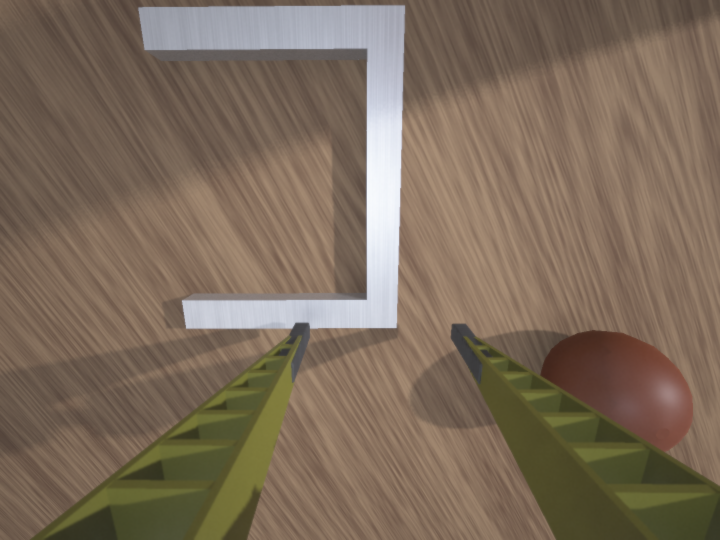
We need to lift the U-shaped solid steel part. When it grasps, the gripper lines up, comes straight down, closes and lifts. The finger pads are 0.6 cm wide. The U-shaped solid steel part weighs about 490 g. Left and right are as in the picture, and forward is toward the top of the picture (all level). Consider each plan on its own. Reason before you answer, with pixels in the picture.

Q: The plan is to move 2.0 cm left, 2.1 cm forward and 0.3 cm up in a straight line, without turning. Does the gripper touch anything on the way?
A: Path of the gripper's tip: [380, 330] to [340, 293]
Height above the table: 2.1 cm to 2.4 cm
Nothing is in the way.
Answer: No.

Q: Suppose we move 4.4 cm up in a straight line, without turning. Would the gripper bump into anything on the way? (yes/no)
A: Path of the gripper's tip: [380, 330] to [387, 382]
Height above the table: 2.1 cm to 6.5 cm
Nothing is in the way.
Answer: no
